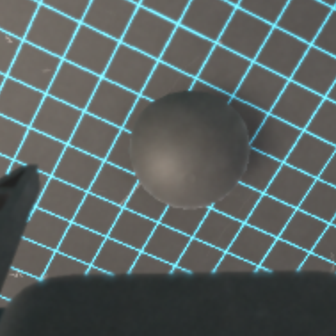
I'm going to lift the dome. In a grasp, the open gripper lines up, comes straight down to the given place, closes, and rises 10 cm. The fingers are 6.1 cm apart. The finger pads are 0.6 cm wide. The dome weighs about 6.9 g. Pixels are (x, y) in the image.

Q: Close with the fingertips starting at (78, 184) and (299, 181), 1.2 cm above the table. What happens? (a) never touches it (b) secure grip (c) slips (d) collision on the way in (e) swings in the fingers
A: c
